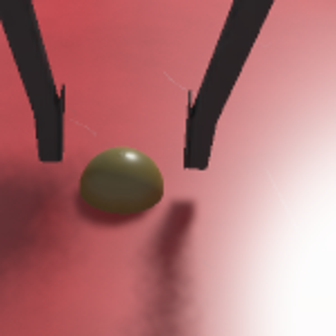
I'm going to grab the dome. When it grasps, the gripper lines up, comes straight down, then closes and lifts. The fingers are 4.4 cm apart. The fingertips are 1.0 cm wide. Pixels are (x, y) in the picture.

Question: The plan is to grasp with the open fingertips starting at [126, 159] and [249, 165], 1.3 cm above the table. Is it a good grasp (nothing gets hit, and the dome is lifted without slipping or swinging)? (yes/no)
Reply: no
